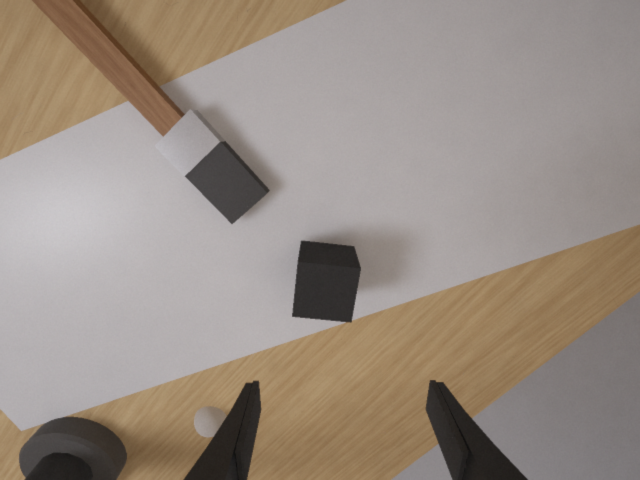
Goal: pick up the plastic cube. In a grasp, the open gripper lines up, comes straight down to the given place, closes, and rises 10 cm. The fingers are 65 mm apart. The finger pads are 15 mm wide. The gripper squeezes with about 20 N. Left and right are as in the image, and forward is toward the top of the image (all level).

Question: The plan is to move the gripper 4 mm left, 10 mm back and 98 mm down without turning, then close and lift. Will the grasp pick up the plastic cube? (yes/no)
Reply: yes
